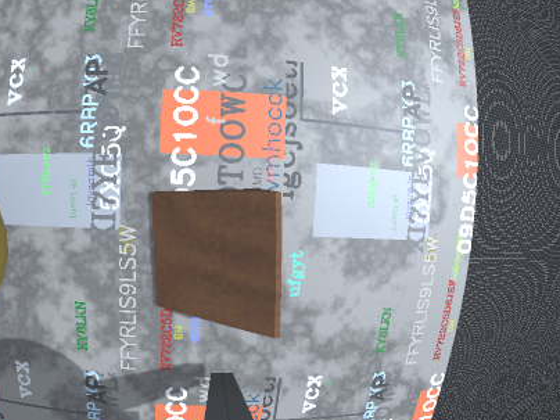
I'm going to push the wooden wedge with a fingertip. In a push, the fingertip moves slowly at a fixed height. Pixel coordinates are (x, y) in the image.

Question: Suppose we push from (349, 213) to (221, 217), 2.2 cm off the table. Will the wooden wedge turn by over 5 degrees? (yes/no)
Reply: yes
